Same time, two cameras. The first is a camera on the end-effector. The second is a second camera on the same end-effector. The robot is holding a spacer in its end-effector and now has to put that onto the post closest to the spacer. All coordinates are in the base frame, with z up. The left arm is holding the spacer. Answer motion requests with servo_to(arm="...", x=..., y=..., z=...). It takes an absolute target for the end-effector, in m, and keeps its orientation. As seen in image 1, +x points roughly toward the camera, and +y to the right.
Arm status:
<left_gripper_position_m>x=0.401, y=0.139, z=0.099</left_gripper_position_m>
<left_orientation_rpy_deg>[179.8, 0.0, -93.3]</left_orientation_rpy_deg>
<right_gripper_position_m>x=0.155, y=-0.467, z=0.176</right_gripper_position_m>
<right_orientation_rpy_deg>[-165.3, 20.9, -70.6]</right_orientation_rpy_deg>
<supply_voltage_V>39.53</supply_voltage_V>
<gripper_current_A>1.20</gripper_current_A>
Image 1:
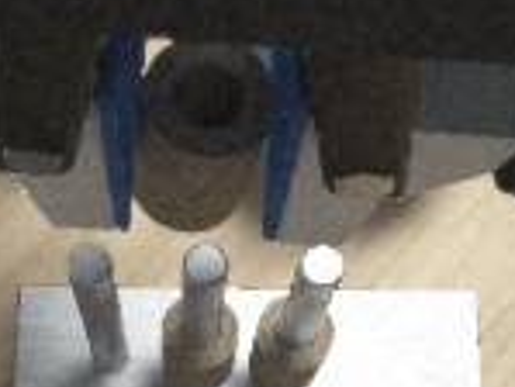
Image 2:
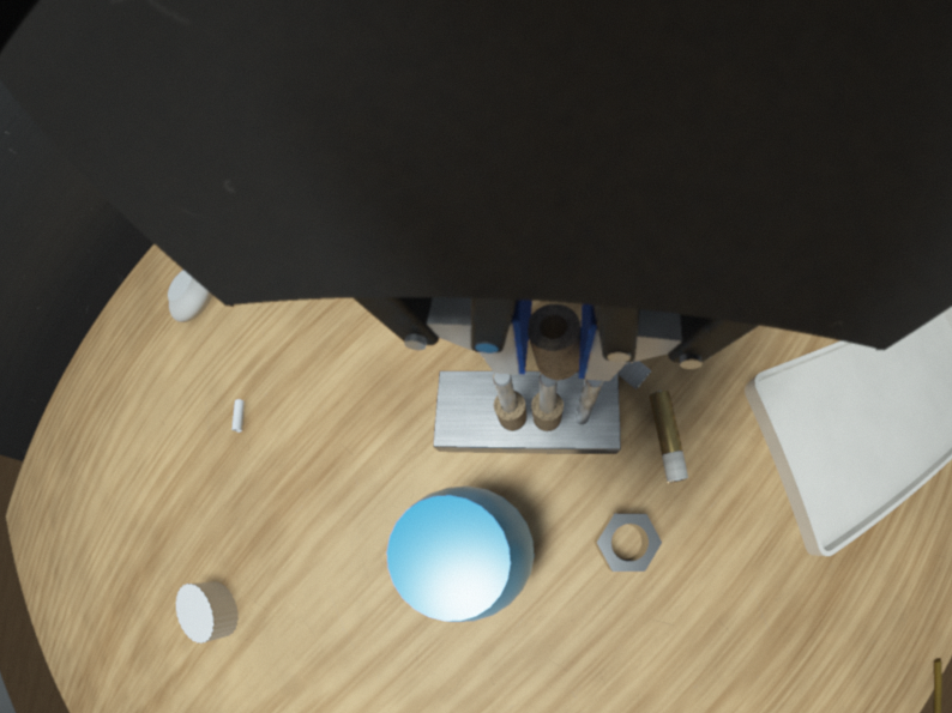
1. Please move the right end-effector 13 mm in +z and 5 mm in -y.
servo_to(arm="right", x=0.155, y=-0.472, z=0.189)
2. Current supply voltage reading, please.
39.53 V
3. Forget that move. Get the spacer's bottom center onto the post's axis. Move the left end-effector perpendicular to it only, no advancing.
servo_to(arm="left", x=0.403, y=0.142, z=0.099)
